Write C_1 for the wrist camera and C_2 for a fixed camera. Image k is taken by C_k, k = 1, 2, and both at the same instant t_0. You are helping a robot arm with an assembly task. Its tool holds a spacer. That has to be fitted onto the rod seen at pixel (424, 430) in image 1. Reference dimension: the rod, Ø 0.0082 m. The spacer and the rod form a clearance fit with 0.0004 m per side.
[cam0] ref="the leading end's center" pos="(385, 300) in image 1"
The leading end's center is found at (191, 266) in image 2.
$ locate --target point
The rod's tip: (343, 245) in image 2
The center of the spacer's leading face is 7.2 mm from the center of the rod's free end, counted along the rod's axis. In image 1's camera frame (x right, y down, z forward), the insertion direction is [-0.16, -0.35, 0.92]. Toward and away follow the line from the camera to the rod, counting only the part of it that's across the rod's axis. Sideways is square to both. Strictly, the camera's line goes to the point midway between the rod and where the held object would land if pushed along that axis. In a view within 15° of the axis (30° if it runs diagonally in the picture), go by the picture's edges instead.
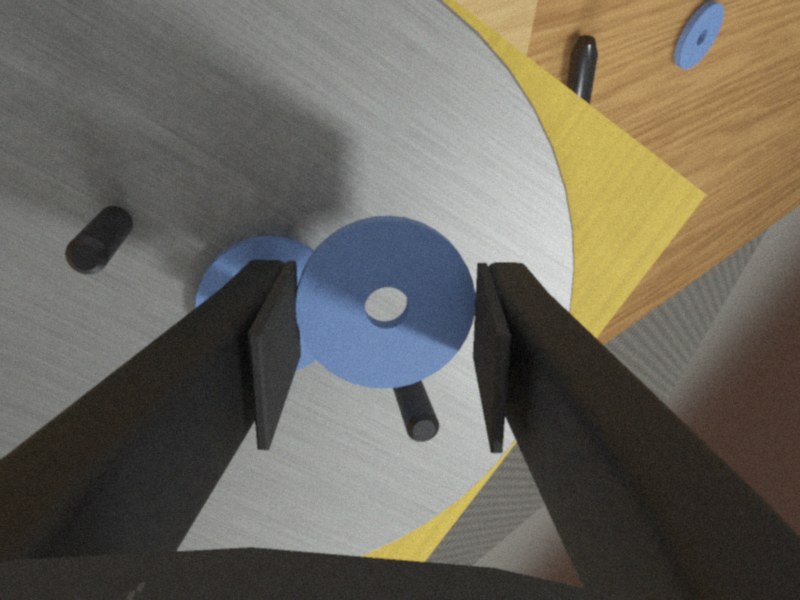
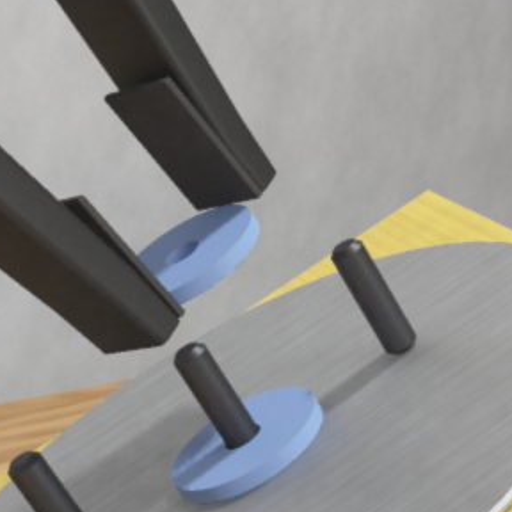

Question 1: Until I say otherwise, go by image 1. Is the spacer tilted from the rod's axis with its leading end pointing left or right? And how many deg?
3° right
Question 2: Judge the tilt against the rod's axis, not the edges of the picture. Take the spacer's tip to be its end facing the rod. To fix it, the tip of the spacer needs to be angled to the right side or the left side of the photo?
It needs to be angled to the left side.
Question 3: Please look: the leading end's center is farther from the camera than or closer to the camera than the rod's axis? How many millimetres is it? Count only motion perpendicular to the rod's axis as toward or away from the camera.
38.1 mm closer
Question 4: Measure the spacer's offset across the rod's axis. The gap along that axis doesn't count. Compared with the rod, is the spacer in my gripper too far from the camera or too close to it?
It's too close to the camera.
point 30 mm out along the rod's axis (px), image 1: (452, 508)
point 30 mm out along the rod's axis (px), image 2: (278, 134)
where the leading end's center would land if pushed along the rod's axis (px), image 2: (207, 291)
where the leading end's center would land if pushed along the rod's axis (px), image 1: (380, 289)
